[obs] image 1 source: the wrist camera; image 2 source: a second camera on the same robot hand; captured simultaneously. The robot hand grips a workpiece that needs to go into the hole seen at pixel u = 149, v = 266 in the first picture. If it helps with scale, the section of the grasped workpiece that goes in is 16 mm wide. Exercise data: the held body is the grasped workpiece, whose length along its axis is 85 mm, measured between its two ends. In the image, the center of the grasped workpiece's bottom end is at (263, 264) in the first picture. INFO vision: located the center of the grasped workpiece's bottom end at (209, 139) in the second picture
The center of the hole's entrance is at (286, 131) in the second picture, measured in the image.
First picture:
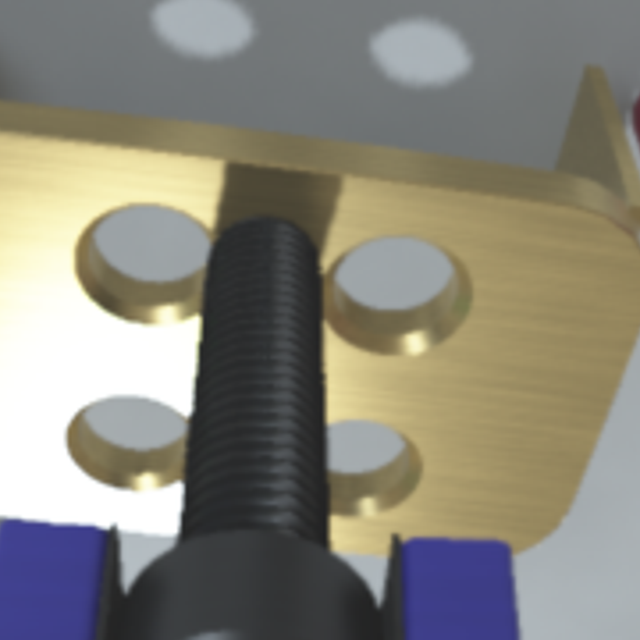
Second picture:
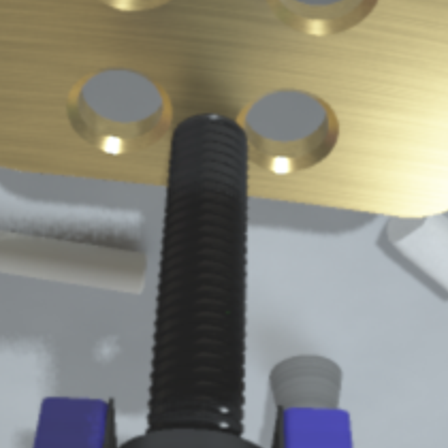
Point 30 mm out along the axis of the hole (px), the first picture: (127, 416)
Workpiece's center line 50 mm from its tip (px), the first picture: (255, 497)
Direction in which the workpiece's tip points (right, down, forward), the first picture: [0.01, -0.56, 0.83]
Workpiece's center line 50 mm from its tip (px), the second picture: (198, 352)
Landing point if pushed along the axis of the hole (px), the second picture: (209, 135)
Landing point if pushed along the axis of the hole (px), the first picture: (264, 259)
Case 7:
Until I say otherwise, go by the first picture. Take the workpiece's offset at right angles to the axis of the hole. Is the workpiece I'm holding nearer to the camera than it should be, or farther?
It's nearer than it should be.
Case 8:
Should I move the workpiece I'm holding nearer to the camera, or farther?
I should move it farther.
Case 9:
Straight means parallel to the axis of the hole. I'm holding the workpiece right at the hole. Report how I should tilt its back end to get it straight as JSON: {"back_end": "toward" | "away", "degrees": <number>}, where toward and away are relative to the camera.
{"back_end": "away", "degrees": 7.5}
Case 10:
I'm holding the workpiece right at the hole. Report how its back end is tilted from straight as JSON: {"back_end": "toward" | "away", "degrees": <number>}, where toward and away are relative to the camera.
{"back_end": "toward", "degrees": 7.5}
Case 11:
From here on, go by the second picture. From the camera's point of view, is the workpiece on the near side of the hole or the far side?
The far side.
